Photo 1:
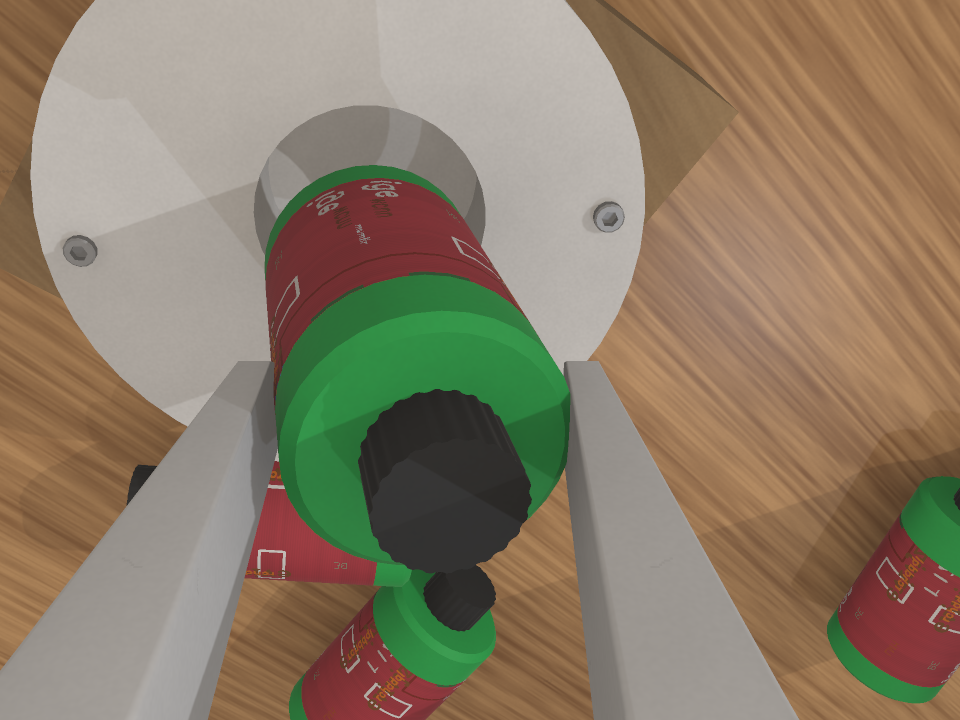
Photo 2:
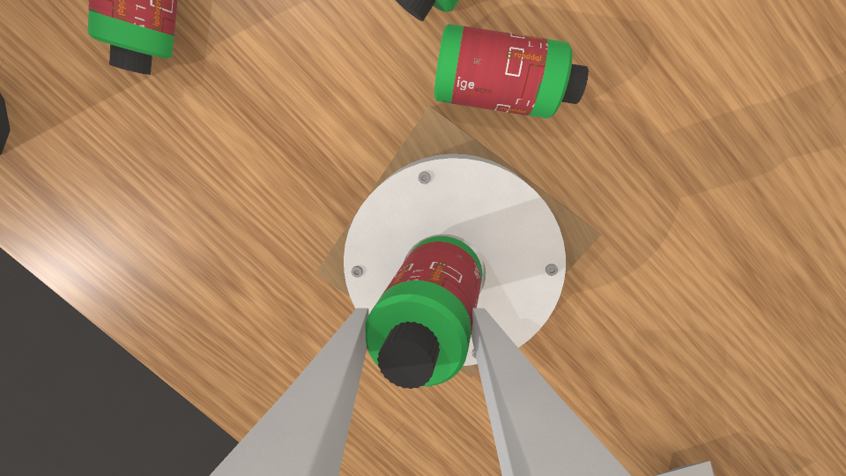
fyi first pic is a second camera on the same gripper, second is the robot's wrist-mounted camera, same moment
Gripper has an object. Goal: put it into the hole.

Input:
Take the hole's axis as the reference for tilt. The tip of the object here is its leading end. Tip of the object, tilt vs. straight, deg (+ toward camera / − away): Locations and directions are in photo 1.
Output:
-4.2°

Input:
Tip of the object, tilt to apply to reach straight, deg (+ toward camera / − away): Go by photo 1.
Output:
4.2°

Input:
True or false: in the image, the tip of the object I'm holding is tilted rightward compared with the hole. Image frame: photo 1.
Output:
False

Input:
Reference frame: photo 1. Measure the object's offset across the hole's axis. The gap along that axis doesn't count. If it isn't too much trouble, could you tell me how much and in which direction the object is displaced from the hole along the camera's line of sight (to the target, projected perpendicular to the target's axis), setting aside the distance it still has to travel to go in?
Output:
6 mm away from the camera

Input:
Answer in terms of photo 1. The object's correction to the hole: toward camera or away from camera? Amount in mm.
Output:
Toward camera, 6 mm.
